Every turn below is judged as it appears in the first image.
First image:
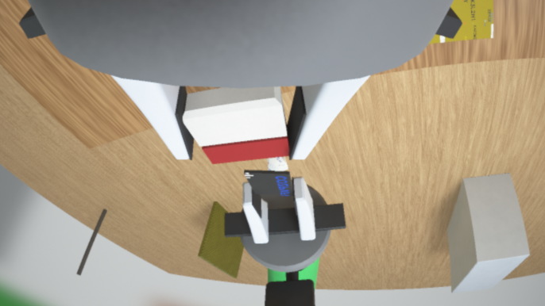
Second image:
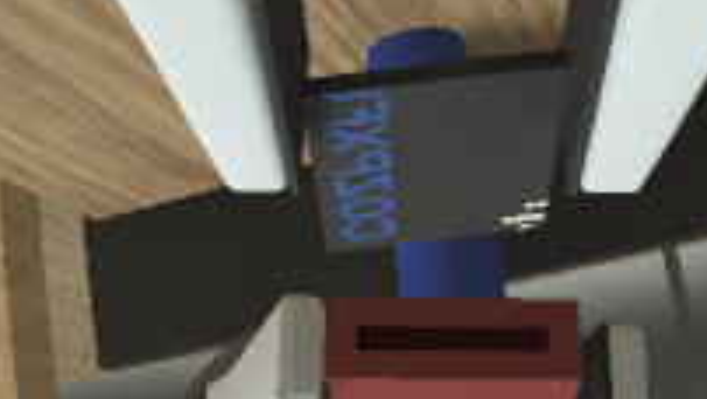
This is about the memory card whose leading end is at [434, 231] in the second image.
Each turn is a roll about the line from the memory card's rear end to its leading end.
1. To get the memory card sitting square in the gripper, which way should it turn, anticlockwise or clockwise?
anticlockwise
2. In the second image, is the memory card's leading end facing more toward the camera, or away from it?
away
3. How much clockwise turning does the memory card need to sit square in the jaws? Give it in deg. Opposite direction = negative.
-8
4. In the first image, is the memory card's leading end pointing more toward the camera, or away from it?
toward
